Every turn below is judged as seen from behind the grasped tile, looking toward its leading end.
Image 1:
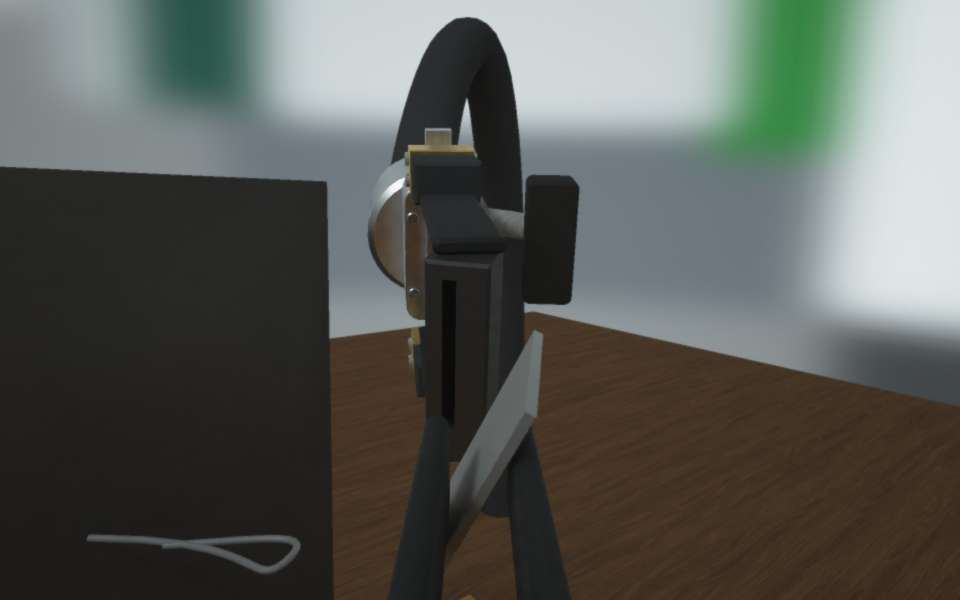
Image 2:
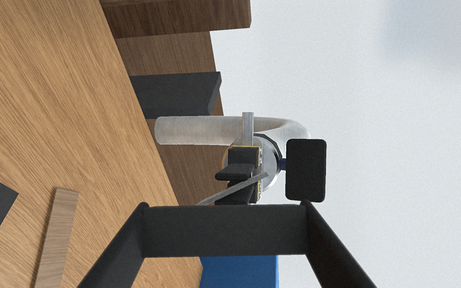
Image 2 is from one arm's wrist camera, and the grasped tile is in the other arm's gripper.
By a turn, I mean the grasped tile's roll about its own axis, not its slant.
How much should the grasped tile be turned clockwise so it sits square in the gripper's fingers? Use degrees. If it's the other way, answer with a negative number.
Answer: -26
